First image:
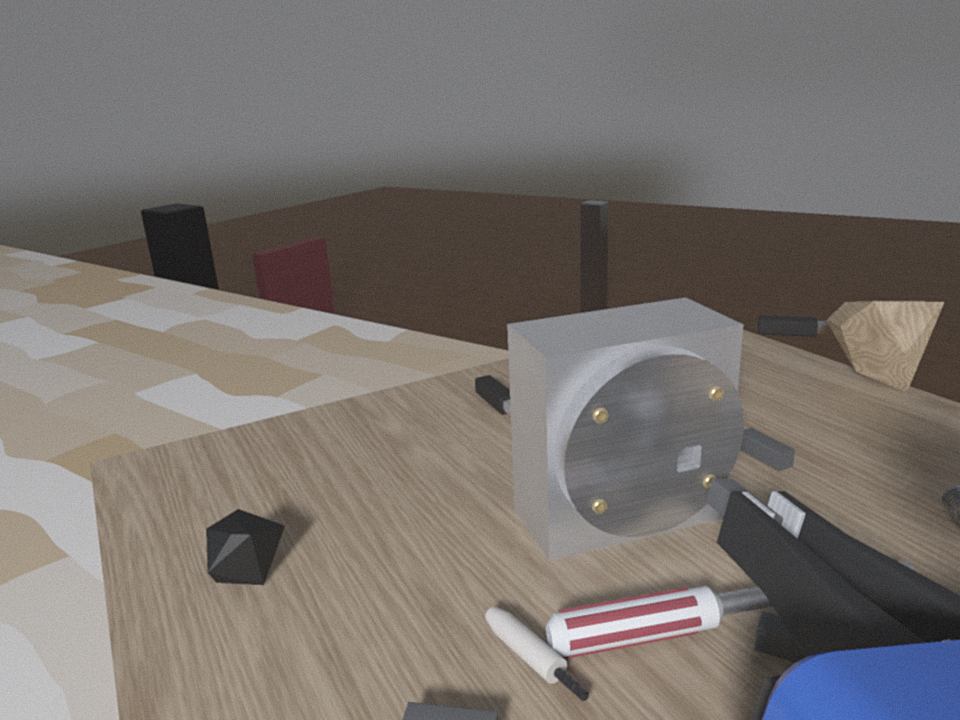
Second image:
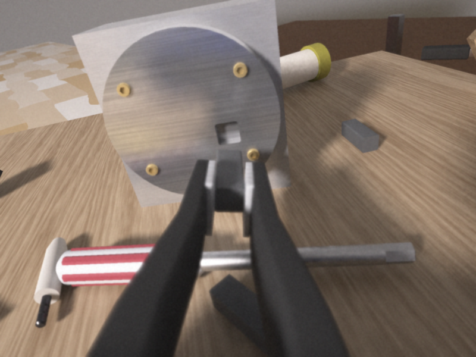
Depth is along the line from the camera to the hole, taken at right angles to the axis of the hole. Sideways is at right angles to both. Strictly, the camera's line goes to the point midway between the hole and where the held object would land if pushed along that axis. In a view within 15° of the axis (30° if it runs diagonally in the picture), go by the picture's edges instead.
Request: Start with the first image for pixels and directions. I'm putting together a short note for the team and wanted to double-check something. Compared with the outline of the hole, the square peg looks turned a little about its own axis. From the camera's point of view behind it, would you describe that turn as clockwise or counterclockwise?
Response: Clockwise

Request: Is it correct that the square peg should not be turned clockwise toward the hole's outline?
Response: Yes

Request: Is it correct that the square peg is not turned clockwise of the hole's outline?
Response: No

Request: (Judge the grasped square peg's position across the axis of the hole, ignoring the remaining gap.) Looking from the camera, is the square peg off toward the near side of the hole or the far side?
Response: Far side

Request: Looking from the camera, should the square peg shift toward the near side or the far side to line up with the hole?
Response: Near side

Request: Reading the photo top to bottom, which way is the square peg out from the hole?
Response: Toward the bottom
